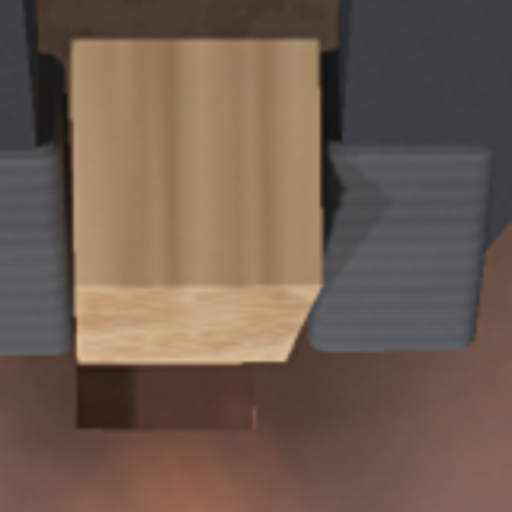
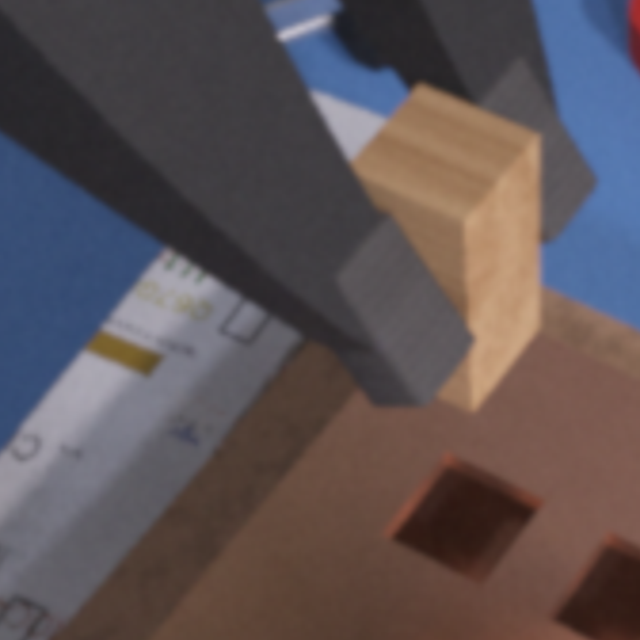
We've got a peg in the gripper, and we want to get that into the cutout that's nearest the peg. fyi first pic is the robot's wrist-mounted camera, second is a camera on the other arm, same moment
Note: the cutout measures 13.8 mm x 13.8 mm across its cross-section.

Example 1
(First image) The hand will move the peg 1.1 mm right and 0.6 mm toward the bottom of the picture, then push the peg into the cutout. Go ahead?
Not yet. That move goes the wrong way. Move the peg 1.1 mm left and 0.6 mm toward the bottom of the picture. Then guide it straight in.
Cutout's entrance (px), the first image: [165, 340]
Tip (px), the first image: [179, 259]
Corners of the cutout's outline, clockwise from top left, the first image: [76, 250], [255, 252], [254, 430], [75, 429]
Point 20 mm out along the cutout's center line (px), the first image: [163, 295]
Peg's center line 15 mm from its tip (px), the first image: [188, 213]
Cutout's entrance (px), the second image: [464, 517]
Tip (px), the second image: [451, 344]
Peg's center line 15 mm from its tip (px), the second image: [446, 248]
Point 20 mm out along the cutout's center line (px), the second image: [455, 413]
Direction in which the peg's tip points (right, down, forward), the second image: [-0.04, 0.61, 0.79]
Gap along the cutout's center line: 30.4 mm
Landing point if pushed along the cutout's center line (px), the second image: [465, 508]
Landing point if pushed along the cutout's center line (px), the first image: [180, 333]

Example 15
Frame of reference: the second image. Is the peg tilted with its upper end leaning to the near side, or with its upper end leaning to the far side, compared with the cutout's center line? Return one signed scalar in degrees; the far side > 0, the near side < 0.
1.5
